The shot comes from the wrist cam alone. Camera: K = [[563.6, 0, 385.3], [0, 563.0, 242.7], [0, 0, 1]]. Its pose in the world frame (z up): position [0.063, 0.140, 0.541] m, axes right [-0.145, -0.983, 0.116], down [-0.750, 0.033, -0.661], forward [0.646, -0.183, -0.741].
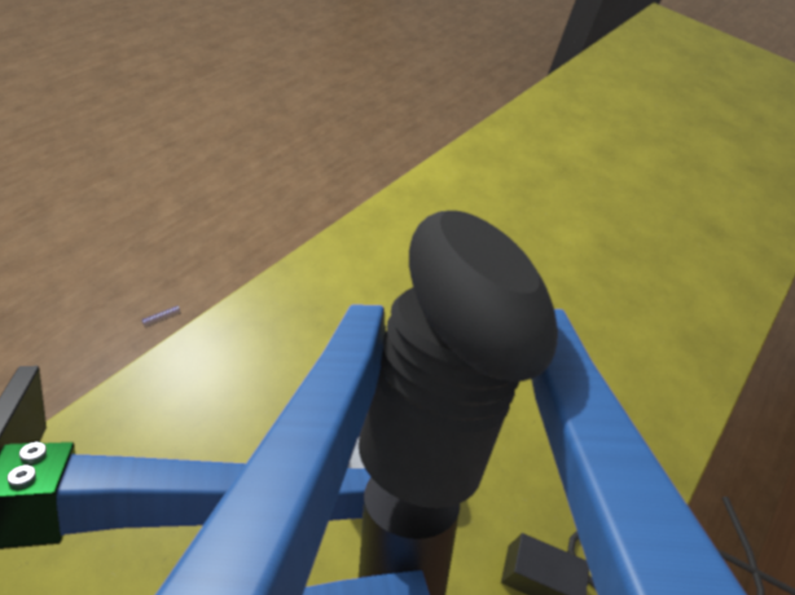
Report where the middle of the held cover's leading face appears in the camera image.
x=420, y=455
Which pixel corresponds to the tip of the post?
x=412, y=497
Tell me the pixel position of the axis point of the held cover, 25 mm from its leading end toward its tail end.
x=446, y=370
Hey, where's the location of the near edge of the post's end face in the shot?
x=407, y=538
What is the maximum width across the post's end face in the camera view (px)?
97
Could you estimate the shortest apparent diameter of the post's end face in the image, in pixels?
76
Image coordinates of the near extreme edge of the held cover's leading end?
x=414, y=505
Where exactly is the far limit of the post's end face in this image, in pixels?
x=416, y=462
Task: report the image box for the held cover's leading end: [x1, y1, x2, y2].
[357, 411, 482, 508]
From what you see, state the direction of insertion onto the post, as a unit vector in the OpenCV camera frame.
[-0.07, 0.92, 0.39]
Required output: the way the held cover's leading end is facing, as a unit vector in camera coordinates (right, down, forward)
[-0.21, 0.90, 0.39]
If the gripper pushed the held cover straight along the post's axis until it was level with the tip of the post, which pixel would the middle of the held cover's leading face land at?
x=415, y=497
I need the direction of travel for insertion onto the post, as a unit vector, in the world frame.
[-0.43, 0.03, -0.90]
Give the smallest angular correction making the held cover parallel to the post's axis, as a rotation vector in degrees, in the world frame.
[-7, 2, 3]
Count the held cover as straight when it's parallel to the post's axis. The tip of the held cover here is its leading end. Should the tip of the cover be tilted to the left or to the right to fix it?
The tip should be tilted to the right.
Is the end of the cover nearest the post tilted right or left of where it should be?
left
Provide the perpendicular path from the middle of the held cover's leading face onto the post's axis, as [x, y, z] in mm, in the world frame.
[0.1, 0.7, 0.0]
